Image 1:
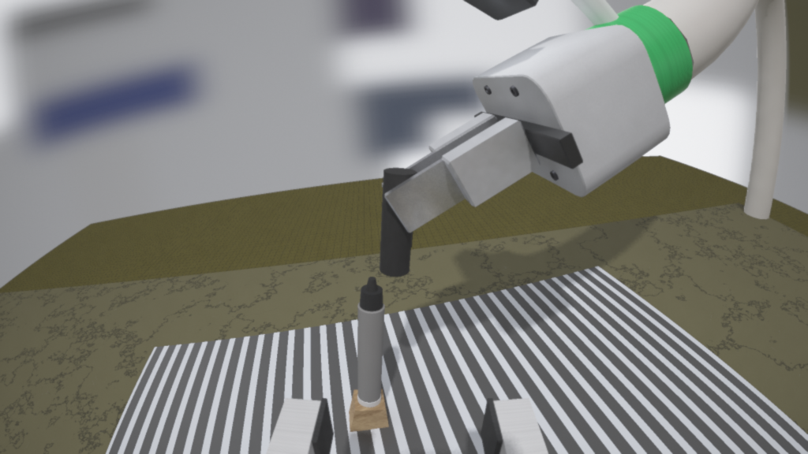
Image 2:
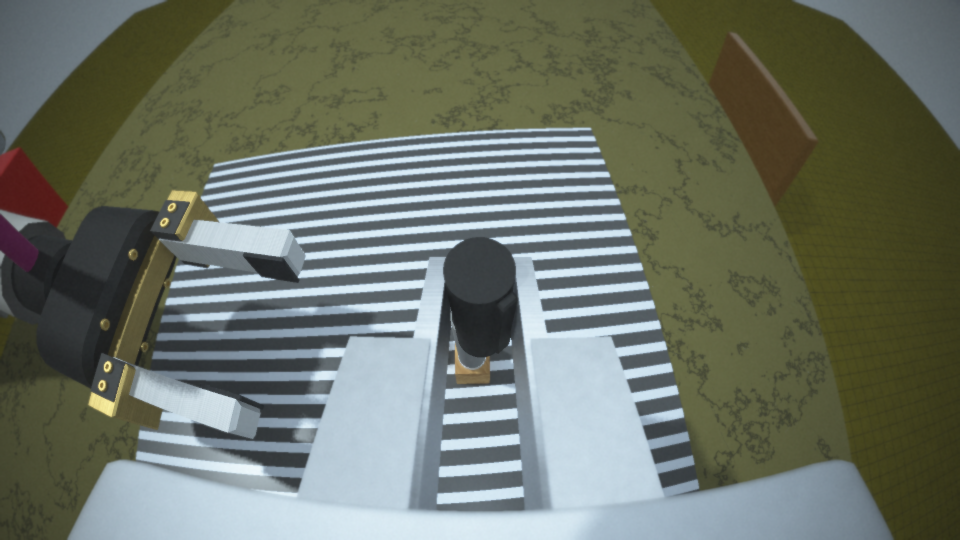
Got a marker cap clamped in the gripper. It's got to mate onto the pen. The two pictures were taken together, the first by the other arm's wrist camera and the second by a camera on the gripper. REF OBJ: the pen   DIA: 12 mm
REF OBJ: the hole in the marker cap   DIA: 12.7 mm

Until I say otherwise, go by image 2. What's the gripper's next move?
Move the marker cap 3.8 mm left and 11.4 mm farther from the camera. Then slide it straight on.
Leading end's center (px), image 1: (394, 270)
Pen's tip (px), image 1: (372, 278)
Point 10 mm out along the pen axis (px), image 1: (372, 259)
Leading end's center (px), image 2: (481, 334)
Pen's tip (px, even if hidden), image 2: (467, 303)
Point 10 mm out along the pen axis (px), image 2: (466, 292)
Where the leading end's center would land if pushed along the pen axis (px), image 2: (481, 336)
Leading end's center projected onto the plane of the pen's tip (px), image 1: (394, 274)
